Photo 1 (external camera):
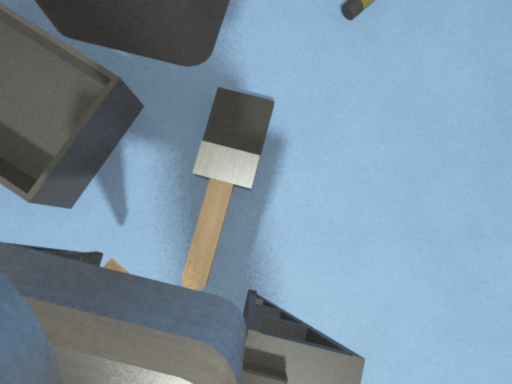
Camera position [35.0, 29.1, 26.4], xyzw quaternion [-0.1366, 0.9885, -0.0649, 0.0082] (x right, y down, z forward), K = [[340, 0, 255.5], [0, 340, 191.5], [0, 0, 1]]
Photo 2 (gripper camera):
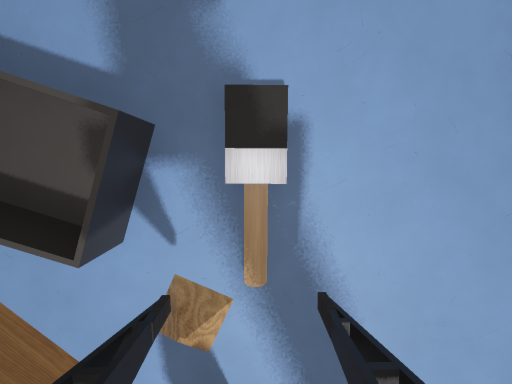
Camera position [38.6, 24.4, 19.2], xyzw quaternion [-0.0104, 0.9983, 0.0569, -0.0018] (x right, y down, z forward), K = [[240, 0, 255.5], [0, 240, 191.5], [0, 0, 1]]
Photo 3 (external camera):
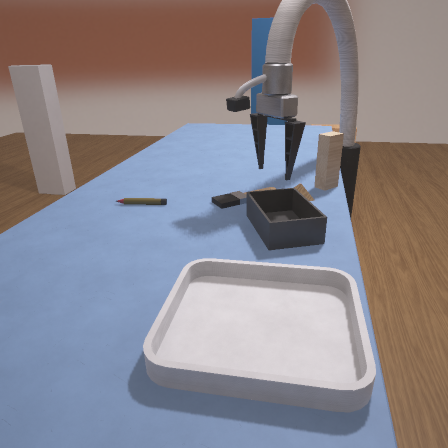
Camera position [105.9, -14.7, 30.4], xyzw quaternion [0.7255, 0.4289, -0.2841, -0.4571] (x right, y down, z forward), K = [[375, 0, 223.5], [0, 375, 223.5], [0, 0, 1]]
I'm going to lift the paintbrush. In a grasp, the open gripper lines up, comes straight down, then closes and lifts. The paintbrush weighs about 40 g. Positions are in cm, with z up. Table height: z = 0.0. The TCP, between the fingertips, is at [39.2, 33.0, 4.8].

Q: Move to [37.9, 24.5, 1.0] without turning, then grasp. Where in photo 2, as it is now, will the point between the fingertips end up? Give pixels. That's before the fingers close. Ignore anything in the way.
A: [265, 166]

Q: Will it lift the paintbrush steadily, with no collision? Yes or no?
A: Yes

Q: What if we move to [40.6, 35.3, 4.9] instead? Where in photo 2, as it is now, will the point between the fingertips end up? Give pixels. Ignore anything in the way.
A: [221, 334]

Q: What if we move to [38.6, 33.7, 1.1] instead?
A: [252, 283]

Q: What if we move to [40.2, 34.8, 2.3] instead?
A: [231, 304]

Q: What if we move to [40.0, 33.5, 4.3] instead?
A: [231, 304]

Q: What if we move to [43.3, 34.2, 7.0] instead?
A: [166, 343]

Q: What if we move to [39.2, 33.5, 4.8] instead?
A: [243, 309]
